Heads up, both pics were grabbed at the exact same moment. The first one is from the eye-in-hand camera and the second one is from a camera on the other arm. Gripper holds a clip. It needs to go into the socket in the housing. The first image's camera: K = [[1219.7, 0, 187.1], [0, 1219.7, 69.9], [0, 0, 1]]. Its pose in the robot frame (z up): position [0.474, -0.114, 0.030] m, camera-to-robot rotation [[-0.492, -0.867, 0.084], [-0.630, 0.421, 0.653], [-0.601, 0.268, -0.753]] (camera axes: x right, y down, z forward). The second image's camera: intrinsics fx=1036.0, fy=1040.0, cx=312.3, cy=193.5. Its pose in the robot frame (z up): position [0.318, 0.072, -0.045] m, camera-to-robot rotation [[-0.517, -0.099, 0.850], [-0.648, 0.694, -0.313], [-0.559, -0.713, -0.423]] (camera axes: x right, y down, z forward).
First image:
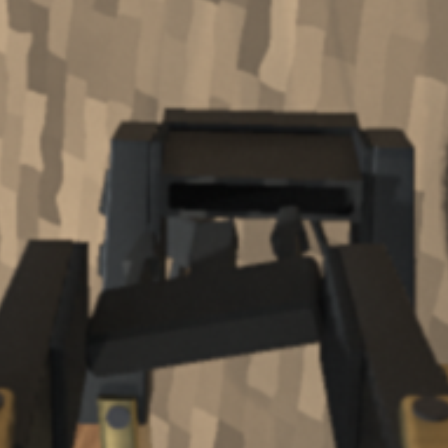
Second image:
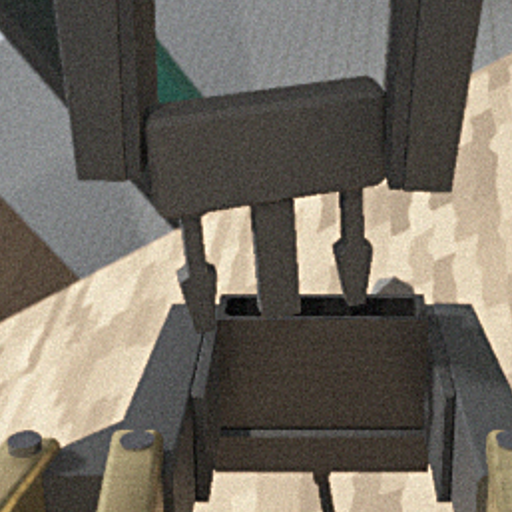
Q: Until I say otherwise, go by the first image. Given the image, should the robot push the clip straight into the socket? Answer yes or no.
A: No. Tilt the clip's rear end 2° to the right, pivoting on its leading end. Turn it 14° clockwise, as seen from its rear end. Move the clip 7.2 mm to the right and 5.2 mm nearer to the camera. Then slide it straight in.

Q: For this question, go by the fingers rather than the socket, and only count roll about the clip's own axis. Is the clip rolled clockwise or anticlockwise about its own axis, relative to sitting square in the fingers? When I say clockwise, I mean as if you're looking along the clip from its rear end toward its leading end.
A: anticlockwise
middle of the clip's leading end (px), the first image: x=219, y=230
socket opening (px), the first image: x=260, y=198
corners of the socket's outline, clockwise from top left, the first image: x=167, y=181, x=355, y=187, x=353, y=215, x=167, y=210
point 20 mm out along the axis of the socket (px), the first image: x=261, y=247
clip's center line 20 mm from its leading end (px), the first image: x=210, y=284
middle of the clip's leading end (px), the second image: x=279, y=310
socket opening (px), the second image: x=322, y=306
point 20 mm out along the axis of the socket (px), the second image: x=322, y=203
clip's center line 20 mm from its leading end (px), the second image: x=271, y=205
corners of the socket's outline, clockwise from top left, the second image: x=226, y=297, x=417, y=297, x=420, y=315, x=224, y=315
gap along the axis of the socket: 2.7 mm
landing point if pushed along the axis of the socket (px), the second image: x=279, y=324
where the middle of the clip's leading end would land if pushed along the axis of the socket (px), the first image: x=219, y=224

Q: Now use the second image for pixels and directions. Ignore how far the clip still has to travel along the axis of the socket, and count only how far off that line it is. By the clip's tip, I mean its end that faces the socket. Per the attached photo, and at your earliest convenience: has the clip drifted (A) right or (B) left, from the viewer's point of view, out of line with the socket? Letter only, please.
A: B

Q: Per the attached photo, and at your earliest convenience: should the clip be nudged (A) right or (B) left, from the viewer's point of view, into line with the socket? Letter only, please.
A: A
